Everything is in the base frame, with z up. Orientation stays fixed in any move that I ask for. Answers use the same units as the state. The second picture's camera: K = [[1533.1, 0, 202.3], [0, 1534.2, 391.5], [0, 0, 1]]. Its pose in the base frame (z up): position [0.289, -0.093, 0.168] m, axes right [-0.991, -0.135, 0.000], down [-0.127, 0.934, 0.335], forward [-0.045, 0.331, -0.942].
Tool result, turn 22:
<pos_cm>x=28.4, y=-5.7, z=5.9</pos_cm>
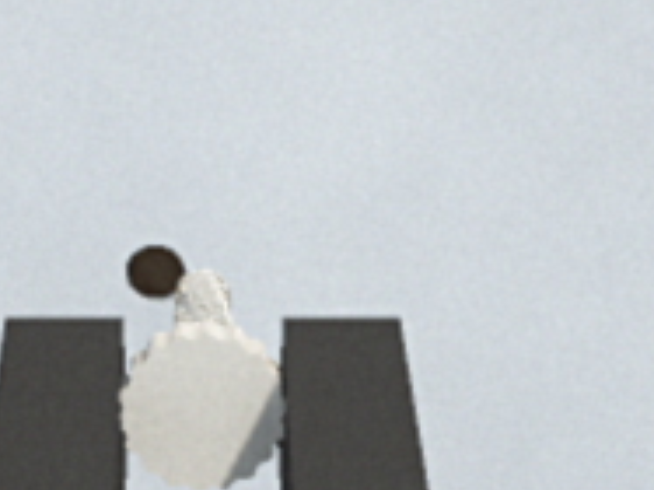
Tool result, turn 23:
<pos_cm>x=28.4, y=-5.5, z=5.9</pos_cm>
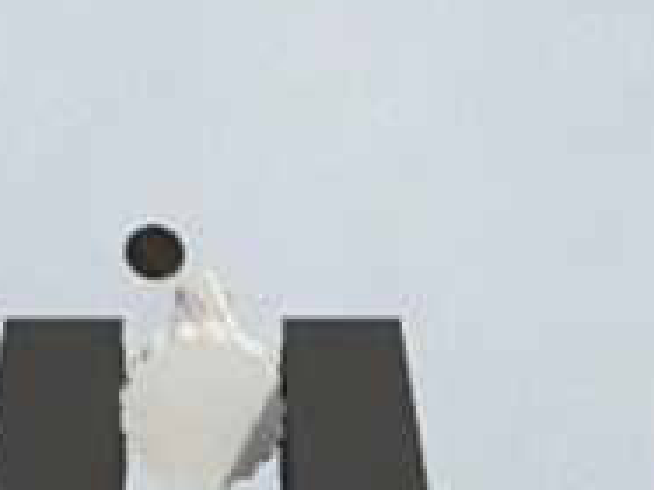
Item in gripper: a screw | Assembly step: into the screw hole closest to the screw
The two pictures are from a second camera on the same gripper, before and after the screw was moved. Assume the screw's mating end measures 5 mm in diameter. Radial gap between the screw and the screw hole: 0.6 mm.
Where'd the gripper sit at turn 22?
x=28.4, y=-5.7, z=5.9

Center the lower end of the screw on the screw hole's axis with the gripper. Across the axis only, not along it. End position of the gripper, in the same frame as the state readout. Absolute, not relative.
x=28.9, y=-5.4, z=5.9
